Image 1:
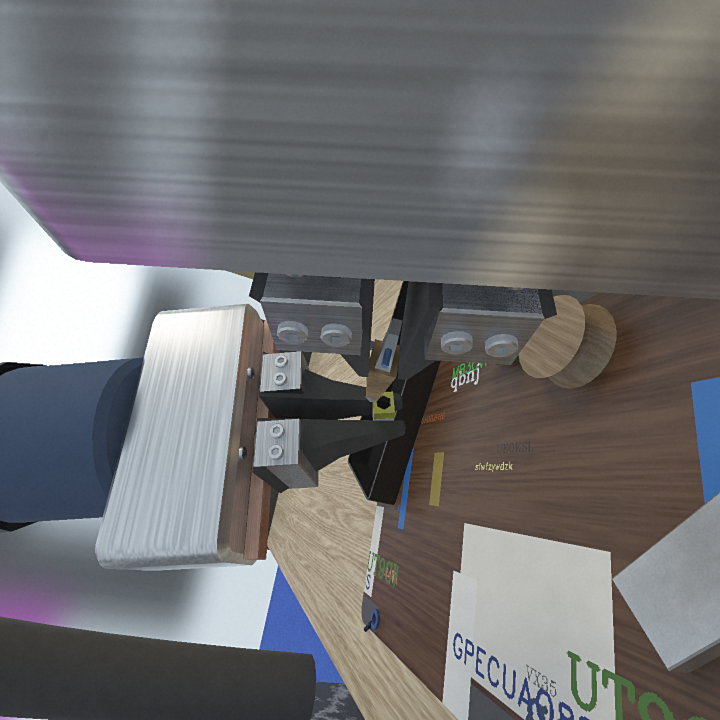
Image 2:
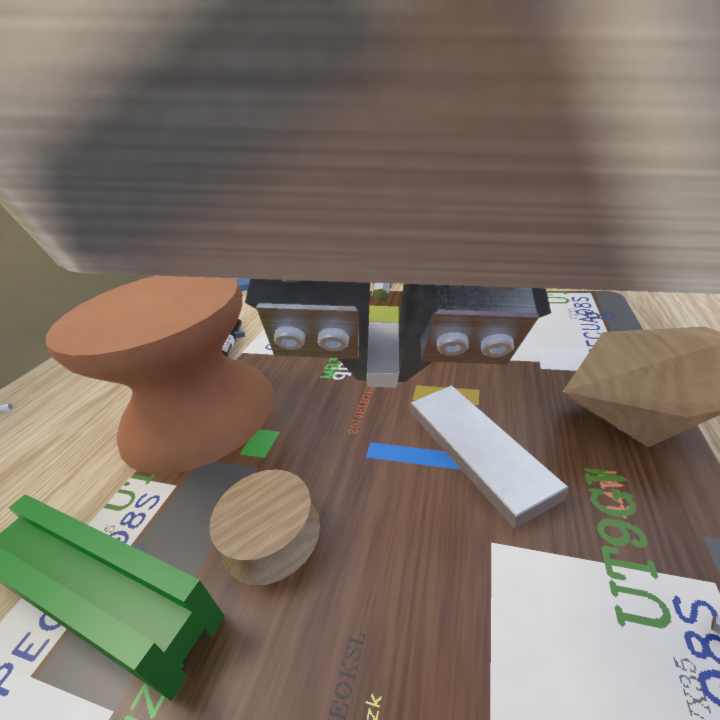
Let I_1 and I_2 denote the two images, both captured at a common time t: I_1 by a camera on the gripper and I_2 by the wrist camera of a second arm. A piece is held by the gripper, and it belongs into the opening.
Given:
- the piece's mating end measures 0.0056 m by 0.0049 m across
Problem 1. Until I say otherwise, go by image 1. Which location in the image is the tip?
(372, 395)
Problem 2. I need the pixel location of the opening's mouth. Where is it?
(383, 402)
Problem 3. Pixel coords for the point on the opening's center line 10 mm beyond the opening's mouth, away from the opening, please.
(384, 391)
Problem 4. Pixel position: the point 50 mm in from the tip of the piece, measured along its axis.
(393, 333)
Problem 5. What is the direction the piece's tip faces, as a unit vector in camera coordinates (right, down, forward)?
[-0.08, 0.42, 0.90]
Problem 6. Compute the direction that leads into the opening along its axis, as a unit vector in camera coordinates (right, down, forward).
[0.03, 0.49, 0.87]
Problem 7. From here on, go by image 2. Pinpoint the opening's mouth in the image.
(383, 314)
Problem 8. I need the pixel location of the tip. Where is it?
(380, 294)
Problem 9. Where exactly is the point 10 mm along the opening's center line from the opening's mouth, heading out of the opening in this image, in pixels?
(383, 290)
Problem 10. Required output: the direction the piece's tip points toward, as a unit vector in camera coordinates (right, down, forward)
[-0.13, 0.77, -0.62]
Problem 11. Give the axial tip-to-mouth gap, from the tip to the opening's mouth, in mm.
4.2 mm
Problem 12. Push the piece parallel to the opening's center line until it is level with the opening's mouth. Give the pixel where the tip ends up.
(379, 305)
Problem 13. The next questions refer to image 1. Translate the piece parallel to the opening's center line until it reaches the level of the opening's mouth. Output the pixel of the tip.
(372, 400)
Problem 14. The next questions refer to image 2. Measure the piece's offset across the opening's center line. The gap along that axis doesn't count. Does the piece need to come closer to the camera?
No.
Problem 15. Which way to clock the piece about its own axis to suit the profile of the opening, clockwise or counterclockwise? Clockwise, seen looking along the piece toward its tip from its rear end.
Counterclockwise
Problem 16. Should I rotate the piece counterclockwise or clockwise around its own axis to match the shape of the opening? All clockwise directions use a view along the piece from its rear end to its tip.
Counterclockwise
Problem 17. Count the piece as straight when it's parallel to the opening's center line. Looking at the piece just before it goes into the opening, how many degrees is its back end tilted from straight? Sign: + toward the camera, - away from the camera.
-6°
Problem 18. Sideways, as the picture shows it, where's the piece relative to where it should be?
Too far left
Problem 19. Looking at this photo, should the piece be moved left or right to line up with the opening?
It should be moved right.
